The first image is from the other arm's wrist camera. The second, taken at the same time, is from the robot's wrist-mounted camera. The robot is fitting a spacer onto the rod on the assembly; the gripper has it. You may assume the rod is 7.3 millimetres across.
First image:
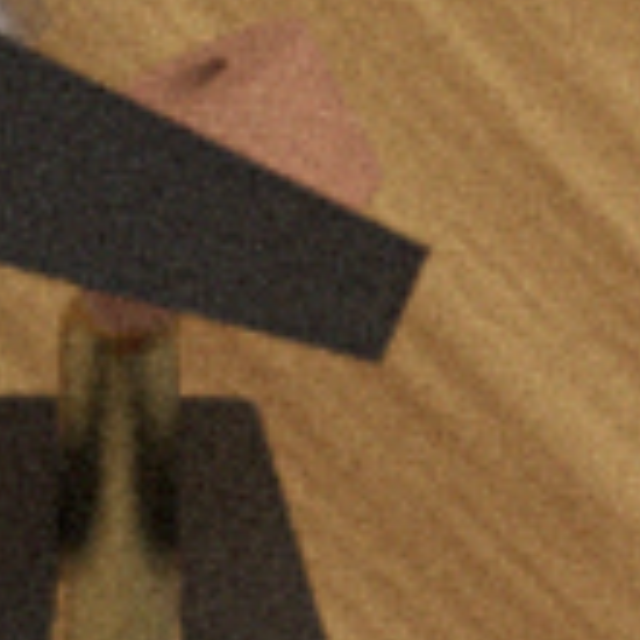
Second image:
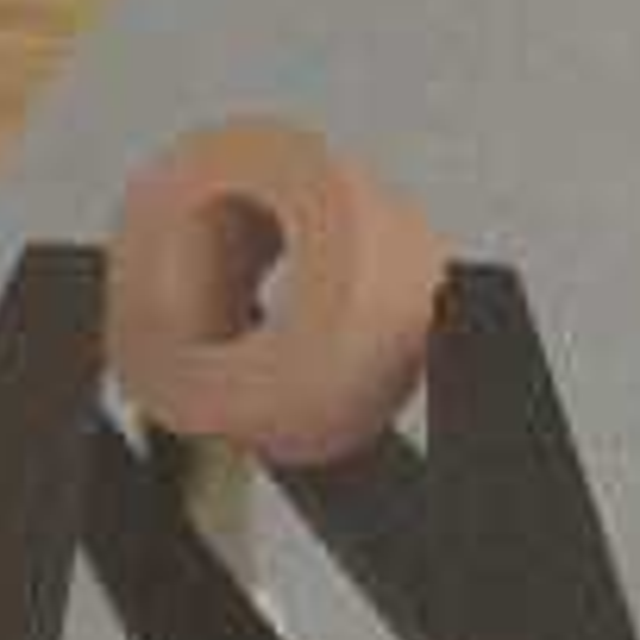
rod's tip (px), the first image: (119, 310)
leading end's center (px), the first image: (240, 246)
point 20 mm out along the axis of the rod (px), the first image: (119, 16)
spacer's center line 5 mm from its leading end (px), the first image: (199, 171)
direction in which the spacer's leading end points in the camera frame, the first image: [0.47, 0.87, 0.13]
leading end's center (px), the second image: (313, 310)
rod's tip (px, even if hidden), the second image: (192, 375)
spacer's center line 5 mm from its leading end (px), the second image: (268, 290)
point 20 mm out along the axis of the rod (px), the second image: (184, 253)
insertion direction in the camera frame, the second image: [0.01, 0.54, 0.84]
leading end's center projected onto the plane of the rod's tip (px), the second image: (312, 349)
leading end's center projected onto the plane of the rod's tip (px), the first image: (237, 342)
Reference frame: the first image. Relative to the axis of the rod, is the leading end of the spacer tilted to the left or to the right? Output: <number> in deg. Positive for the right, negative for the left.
29
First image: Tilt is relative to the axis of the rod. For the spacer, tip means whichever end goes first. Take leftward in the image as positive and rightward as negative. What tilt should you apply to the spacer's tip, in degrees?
29°
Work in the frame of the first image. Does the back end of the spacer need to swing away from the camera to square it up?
No
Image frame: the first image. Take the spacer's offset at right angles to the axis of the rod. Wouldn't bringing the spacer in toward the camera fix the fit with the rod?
No
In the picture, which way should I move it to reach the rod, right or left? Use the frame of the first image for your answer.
left
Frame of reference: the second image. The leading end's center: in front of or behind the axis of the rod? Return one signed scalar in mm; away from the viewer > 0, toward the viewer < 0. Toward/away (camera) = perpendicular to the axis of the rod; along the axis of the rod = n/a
1.6
